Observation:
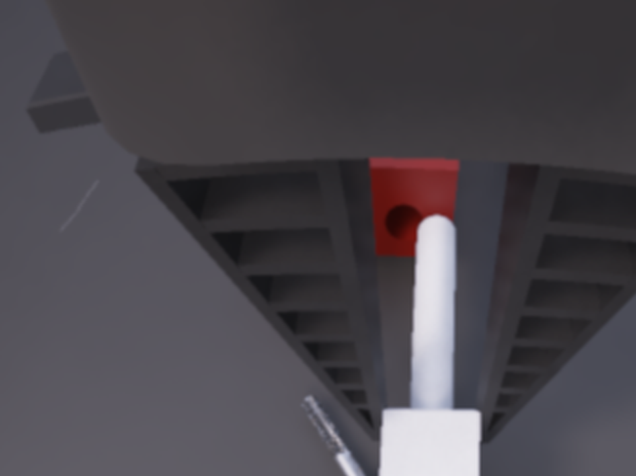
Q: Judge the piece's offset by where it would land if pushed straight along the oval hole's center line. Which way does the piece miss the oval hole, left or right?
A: right
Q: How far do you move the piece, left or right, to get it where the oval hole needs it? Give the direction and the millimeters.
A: 9.9 mm left
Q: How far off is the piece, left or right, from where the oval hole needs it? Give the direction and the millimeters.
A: 9.9 mm right
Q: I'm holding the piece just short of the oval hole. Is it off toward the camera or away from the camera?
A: It's off away from the camera.
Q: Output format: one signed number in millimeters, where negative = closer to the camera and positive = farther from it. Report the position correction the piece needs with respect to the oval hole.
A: -2.3
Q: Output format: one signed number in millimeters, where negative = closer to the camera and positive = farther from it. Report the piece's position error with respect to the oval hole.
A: 2.3
